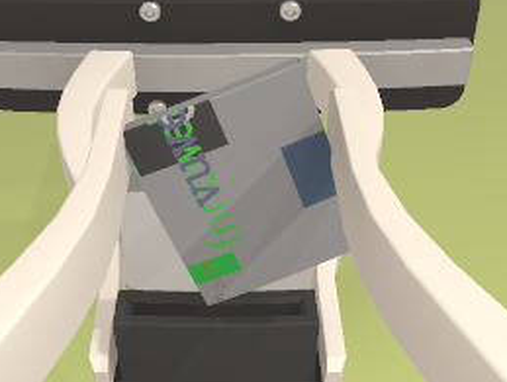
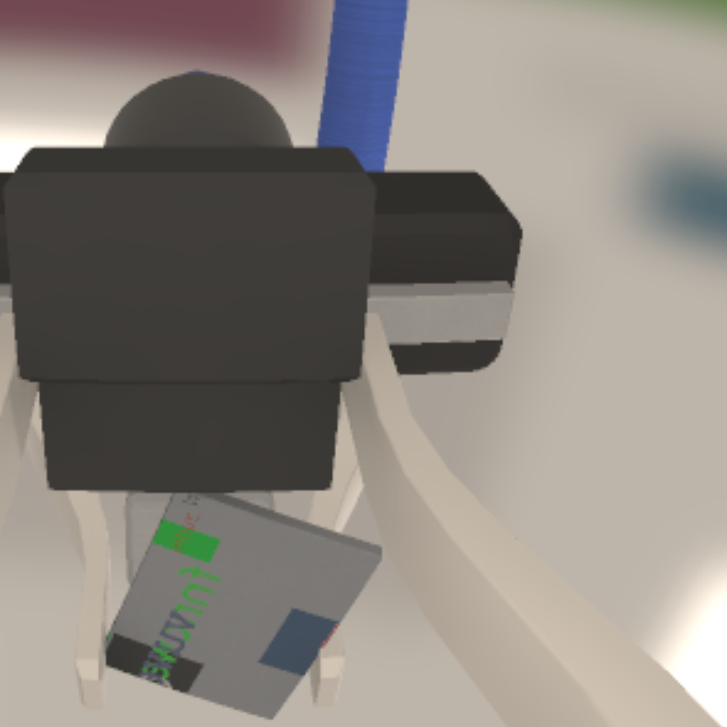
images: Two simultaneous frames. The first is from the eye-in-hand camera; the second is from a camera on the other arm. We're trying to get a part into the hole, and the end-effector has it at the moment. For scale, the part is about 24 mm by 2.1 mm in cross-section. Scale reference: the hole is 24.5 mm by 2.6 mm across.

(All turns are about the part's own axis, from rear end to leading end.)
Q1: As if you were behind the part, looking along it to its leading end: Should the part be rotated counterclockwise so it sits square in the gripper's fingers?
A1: No
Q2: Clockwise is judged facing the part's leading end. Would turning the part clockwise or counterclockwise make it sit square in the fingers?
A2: Counterclockwise
